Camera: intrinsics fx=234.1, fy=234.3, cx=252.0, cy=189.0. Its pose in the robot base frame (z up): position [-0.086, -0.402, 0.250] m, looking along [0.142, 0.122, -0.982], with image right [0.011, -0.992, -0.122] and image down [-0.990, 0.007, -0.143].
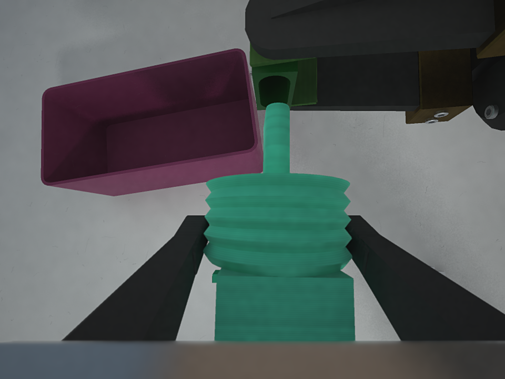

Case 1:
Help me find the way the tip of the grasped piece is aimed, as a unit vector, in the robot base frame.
[1.00, -0.01, 0.03]
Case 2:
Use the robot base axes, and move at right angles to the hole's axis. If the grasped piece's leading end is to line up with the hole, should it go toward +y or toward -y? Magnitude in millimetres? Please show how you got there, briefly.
Move to the right ≈ -0.5 mm, along [0.00, -1.00, -0.03]
Move further from the camera ≈ 1.1 mm, along [0.08, 0.03, -1.00]
y: -0.5 × -1.0 + 1.1 × 0.03 = 0.5 mm
=> 0.5 mm +y
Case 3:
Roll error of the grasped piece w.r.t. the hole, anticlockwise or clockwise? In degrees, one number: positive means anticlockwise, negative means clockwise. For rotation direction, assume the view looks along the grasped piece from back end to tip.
-5
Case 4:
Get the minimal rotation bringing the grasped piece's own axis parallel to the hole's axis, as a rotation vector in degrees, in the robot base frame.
[0, -3, 1]
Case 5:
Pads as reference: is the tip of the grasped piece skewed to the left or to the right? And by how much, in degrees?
1° right
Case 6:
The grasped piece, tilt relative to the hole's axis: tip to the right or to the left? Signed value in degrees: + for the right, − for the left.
1
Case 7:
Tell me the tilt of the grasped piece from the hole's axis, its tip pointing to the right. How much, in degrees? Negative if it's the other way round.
1
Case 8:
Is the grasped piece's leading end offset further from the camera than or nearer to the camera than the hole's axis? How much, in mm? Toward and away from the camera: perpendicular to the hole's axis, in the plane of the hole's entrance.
1.1 mm nearer
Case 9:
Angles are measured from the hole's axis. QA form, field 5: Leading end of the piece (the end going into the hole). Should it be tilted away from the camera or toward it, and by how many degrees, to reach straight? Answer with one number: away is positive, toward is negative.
-3°
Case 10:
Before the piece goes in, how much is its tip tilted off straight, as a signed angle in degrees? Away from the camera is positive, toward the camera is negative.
+3°
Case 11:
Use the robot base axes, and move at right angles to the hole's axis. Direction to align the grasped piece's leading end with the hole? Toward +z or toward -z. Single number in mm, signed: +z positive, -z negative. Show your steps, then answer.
Move to the right ≈ -0.5 mm, along [0.00, -1.00, -0.03]
Move further from the camera ≈ 1.1 mm, along [0.08, 0.03, -1.00]
z: -0.5 × -0.03 + 1.1 × -1.0 = -1.1 mm
=> -1.1
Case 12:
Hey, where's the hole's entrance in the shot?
[274, 94]
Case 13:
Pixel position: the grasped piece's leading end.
[275, 116]
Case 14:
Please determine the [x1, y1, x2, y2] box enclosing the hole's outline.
[258, 75, 290, 108]
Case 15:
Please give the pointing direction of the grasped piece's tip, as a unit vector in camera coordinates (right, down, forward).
[0.02, -0.99, 0.11]
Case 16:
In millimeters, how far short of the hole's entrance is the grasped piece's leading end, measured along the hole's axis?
9.3 mm
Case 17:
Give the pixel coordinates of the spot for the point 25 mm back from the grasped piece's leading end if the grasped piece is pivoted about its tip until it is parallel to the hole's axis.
[276, 182]
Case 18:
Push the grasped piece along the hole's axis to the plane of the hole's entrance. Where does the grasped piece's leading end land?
[275, 92]
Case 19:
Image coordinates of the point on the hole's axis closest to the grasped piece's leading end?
[274, 117]
